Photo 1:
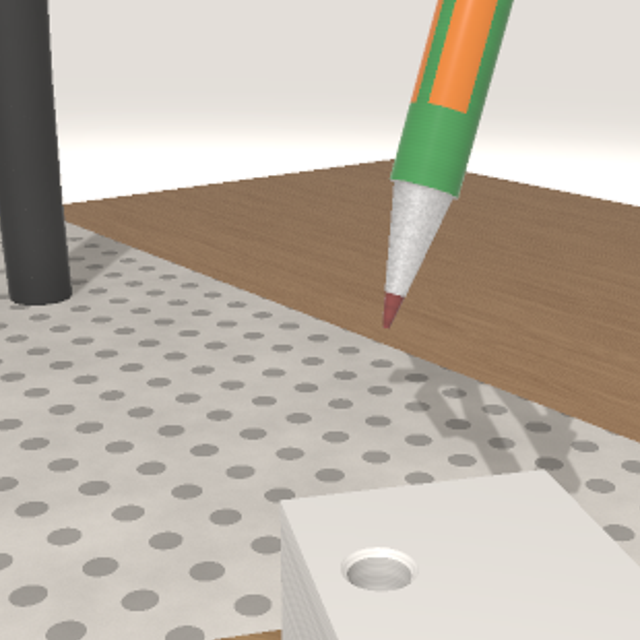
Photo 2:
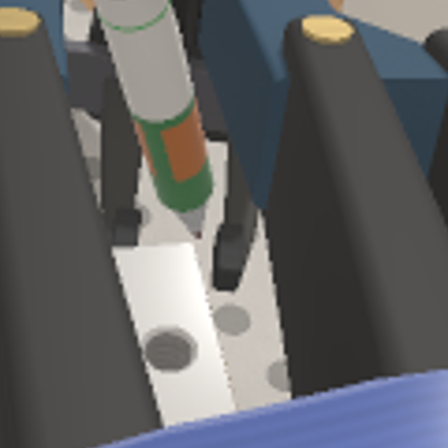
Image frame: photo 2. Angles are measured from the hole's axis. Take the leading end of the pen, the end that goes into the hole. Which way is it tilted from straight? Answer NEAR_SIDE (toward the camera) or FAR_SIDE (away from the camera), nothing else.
FAR_SIDE

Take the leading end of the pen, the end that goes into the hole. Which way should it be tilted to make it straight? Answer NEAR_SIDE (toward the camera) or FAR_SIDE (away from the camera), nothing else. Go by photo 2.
NEAR_SIDE

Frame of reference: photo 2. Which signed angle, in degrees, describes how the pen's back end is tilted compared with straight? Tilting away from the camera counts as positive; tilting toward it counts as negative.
-16.6°

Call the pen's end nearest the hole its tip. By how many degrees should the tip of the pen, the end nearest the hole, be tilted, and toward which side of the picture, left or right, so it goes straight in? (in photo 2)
12.3° to the left

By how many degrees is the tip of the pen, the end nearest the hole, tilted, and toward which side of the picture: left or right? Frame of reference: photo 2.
12.3° to the right

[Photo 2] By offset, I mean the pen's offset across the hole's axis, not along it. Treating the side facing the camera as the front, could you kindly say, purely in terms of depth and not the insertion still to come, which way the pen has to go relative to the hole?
Toward the back

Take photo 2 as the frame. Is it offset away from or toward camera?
Toward
